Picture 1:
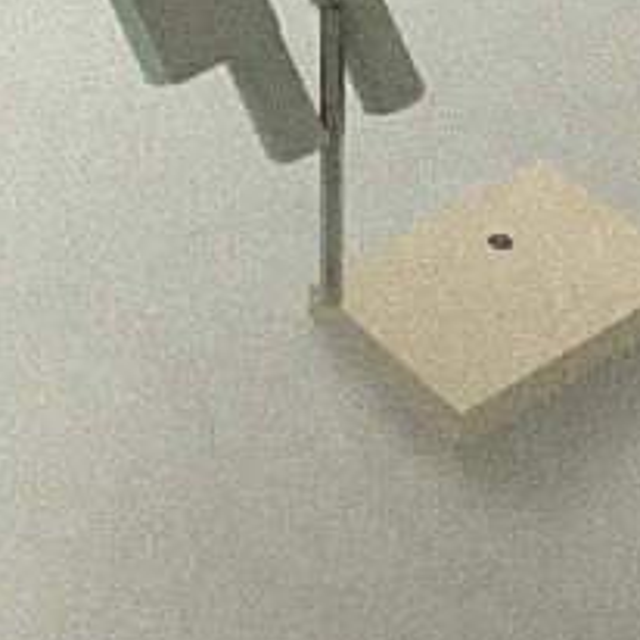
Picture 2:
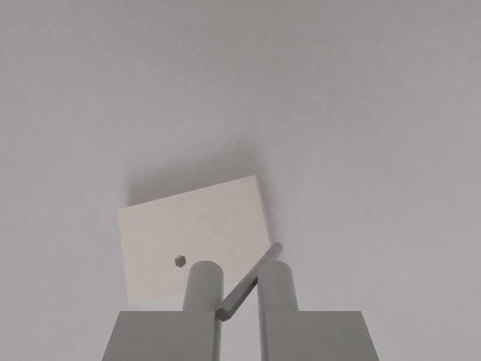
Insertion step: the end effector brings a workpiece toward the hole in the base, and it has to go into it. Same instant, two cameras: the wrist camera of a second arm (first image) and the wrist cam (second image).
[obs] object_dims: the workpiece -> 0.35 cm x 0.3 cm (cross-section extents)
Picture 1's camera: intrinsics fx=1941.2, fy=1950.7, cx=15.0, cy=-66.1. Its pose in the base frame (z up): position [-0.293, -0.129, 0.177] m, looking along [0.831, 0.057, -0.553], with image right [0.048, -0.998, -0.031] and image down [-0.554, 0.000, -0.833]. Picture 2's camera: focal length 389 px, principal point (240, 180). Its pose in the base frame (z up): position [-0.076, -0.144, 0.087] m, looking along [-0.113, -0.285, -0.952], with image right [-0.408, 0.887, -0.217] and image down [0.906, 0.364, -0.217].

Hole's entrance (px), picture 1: (500, 241)
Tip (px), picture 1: (332, 304)
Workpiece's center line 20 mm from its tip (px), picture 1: (332, 179)
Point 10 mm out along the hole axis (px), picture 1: (507, 194)
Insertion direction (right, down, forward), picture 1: [0.03, 0.83, 0.55]
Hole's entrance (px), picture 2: (180, 261)
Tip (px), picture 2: (278, 246)
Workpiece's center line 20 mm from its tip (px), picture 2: (260, 268)
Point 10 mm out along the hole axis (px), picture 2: (168, 260)
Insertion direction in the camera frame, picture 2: [0.22, 0.22, 0.95]
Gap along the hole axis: 3.2 mm
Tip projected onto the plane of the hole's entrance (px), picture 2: (279, 247)
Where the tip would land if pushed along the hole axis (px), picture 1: (330, 319)
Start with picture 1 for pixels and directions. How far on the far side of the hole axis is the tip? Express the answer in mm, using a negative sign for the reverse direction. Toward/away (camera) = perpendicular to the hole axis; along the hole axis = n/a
-23.0
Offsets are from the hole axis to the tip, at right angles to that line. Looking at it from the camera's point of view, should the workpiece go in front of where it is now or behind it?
behind
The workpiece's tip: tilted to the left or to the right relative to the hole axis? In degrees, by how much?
5° right
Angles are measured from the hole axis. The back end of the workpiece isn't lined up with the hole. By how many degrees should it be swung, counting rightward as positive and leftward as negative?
+5°
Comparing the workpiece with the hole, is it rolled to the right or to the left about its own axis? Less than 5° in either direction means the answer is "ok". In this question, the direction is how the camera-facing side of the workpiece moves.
Left
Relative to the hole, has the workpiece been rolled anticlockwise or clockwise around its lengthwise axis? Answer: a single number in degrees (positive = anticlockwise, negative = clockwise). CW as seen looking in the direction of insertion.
-13
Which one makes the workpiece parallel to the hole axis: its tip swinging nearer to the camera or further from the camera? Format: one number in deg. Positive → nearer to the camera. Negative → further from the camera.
-20
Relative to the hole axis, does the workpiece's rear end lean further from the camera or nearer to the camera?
Further
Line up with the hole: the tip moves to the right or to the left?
Right
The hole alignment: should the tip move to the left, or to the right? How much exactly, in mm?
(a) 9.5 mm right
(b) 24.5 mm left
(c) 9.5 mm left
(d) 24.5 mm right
d
